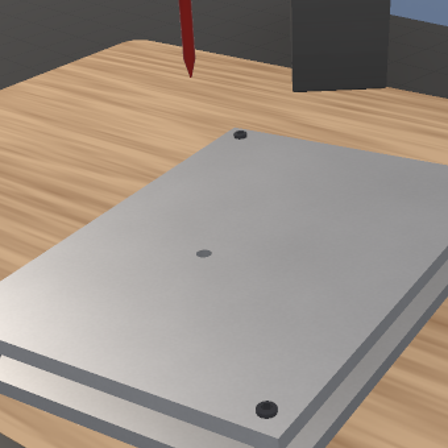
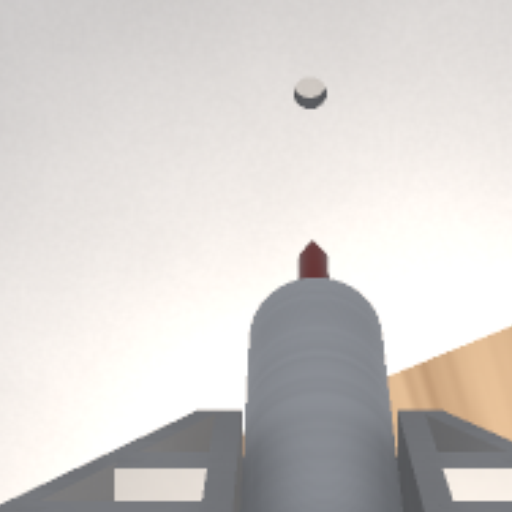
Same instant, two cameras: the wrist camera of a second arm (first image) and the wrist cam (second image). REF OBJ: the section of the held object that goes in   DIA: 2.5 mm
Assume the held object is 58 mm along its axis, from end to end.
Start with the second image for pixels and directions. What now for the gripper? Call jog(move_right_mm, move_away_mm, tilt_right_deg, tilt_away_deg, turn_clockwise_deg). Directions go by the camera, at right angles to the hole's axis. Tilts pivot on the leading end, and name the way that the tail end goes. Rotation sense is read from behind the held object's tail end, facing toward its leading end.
jog(0.3, -0.3, 0, 0, 0)
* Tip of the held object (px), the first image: [190, 77]
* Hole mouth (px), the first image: [203, 253]
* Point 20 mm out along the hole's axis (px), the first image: [197, 172]
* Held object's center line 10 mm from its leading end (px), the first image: [186, 26]
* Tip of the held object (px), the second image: [312, 242]
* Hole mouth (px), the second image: [310, 93]
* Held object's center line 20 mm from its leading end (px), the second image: [316, 348]
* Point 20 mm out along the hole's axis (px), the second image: [312, 156]
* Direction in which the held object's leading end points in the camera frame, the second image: [0.00, -0.21, 0.98]
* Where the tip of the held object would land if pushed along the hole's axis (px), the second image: [307, 95]
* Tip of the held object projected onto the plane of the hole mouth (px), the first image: [204, 252]
